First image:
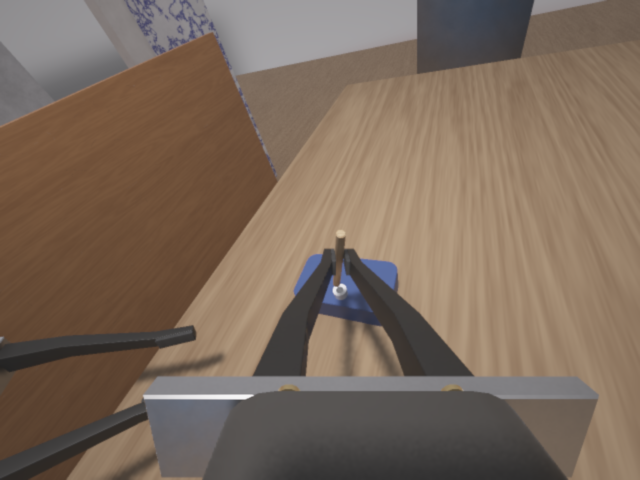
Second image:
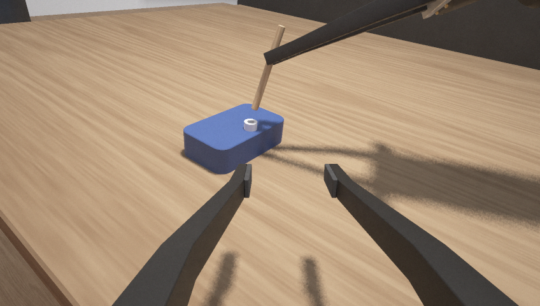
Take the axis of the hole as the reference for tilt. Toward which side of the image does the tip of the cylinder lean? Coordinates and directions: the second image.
Left
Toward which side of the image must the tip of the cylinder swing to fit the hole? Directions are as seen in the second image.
Right
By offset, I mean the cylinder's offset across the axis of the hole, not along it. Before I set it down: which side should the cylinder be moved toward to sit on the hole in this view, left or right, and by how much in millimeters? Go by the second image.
Left, 2 millimeters
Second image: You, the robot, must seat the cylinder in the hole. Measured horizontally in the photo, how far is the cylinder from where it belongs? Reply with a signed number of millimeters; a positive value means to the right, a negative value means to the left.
+2 mm
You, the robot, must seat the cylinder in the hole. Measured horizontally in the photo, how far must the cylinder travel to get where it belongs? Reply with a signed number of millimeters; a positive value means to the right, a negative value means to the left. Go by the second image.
-2 mm
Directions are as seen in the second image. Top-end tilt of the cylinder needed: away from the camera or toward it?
The top end needs tilting 9° toward the camera.
